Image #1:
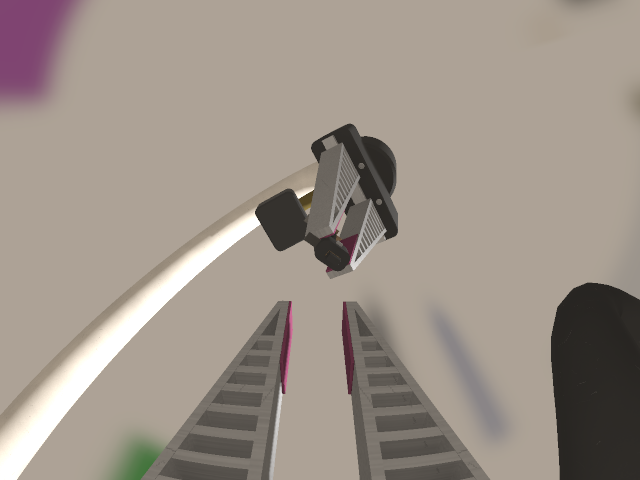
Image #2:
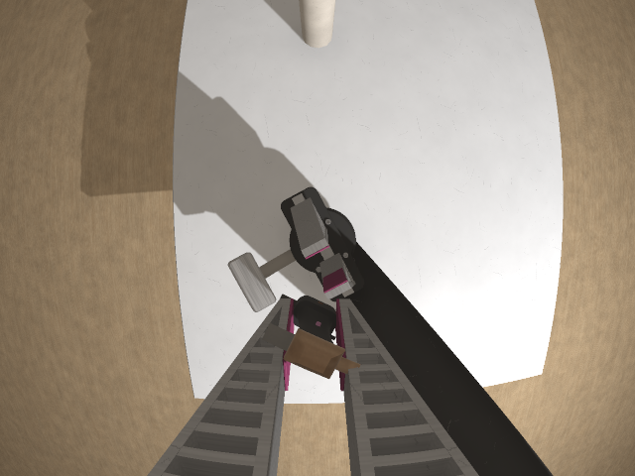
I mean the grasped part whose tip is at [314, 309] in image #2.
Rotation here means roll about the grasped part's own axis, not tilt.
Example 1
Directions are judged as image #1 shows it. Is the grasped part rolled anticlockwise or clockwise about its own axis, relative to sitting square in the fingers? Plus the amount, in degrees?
25 degrees anticlockwise
